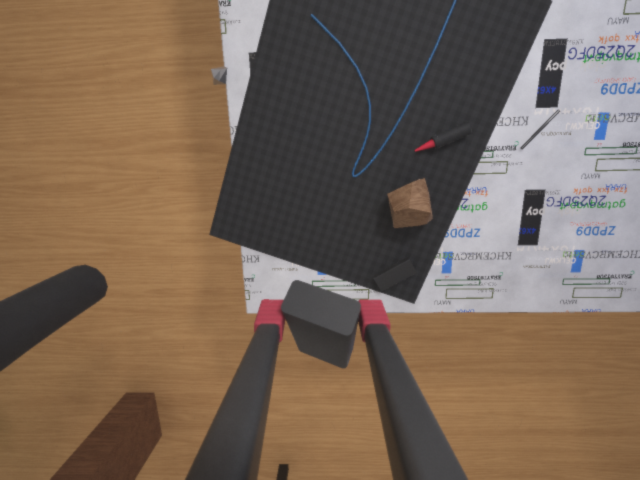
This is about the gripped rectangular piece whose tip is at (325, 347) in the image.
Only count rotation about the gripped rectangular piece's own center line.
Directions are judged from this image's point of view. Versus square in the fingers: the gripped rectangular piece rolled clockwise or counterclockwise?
clockwise
